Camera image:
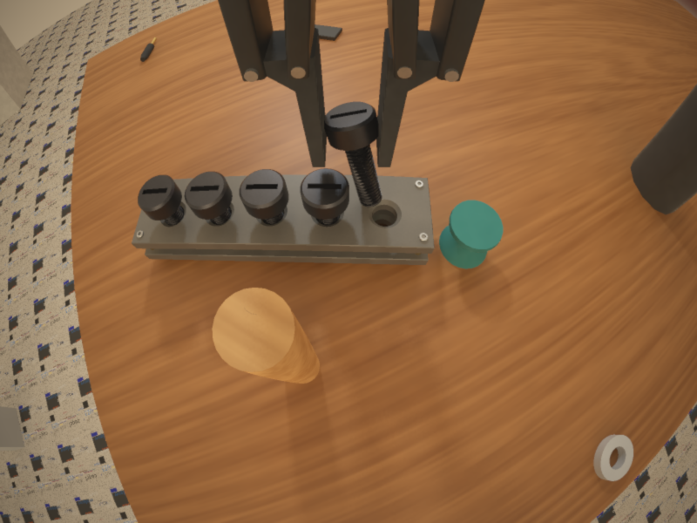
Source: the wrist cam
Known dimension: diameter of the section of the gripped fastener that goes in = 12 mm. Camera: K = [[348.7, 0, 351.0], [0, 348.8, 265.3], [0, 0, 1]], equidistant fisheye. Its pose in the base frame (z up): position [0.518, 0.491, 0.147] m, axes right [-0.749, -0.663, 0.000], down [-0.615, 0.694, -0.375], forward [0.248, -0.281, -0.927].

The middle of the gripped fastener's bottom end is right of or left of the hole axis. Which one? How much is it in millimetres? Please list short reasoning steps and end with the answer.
Lower end at (370, 199), hole at (384, 213)
Gap along the axis ≈ 3.6 mm
Pushed straight in, it lands at (370, 203)
Its miss has a component of 15.6 px left
Scale that way ≈ 1.93 px/mm
Offset = 15.6 / 1.93 = 8.1 mm
So: left, 8.1 mm
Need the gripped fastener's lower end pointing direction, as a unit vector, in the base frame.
[-0.30, 0.01, -0.95]
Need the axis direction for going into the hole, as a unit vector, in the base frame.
[0.00, 0.00, -1.00]
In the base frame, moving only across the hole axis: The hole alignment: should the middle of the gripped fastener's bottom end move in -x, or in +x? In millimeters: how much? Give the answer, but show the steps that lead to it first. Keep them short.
Move right ≈ 8.1 mm, along [-0.84, -0.55, 0.00]
Move away from the camera ≈ -5.2 mm, along [0.55, -0.84, 0.00]
x: 8.1 × -0.84 + -5.2 × 0.55 = -9.7 mm
So: -x, 9.7 mm
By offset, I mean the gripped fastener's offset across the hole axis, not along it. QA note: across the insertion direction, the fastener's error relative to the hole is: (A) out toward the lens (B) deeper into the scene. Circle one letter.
B
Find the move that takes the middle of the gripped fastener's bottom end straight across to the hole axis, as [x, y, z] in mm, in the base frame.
[-9.6, -0.1, 0.0]
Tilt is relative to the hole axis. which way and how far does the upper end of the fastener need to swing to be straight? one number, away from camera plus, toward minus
-11°
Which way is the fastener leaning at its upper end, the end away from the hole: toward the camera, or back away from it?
Back away from it
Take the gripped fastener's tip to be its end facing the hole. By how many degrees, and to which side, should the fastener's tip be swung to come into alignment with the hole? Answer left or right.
14 degrees, left
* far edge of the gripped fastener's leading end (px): (372, 191)
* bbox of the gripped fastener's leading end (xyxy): [360, 191, 381, 207]
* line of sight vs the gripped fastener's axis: 46°
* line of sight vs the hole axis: 31°
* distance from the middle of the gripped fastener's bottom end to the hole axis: 9.6 mm
